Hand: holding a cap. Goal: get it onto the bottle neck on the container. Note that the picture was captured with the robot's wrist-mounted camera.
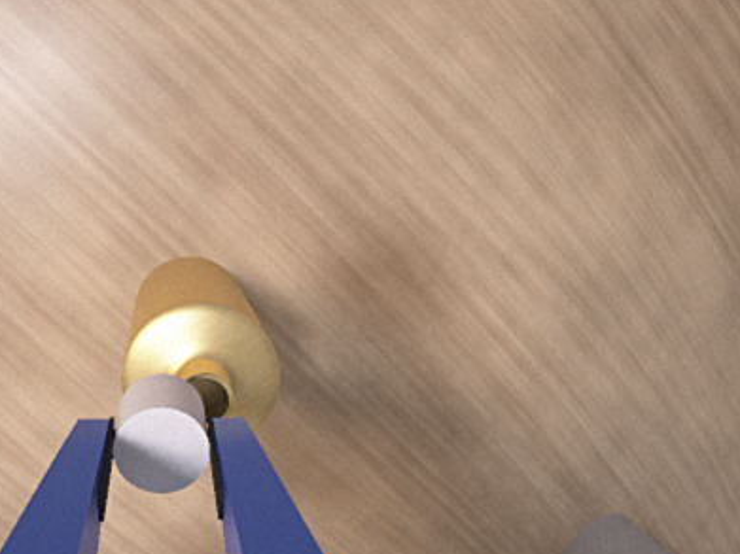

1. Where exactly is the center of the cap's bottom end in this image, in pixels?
(161, 412)

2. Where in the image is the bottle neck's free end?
(204, 401)

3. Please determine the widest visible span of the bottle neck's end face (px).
60 px

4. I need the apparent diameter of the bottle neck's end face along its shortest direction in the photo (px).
55 px

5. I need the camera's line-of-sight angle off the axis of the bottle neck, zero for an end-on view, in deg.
21°

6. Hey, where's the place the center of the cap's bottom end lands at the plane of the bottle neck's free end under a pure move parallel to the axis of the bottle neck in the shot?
(161, 396)

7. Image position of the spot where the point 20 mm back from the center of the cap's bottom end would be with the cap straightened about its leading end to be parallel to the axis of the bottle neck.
(161, 448)

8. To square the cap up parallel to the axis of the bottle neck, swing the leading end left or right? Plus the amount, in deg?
0°

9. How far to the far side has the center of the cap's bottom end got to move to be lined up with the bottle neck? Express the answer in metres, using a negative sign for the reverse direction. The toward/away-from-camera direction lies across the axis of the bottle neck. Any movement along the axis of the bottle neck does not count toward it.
0.0021

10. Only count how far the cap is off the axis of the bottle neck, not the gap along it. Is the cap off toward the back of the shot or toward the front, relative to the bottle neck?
Toward the front

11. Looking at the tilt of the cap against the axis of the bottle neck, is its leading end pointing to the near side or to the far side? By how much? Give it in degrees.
near side, 2°

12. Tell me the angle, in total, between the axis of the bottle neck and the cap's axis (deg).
2°
